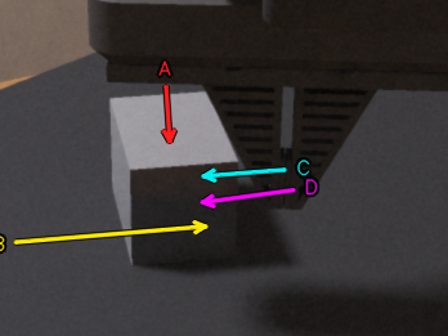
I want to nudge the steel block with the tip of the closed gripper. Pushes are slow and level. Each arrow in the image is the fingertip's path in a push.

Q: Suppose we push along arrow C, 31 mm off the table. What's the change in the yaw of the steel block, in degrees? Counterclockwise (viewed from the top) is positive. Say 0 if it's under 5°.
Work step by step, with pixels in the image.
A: The push goes from [284, 169] to [204, 176].
In the image, it goes mostly left.
The center of mass is at [170, 175]. Projected to the push's height, it's at [170, 146].
The push's line passes below the center of mass.
Pushing left, below the center of mass, turns it clockwise.
Answer: -25
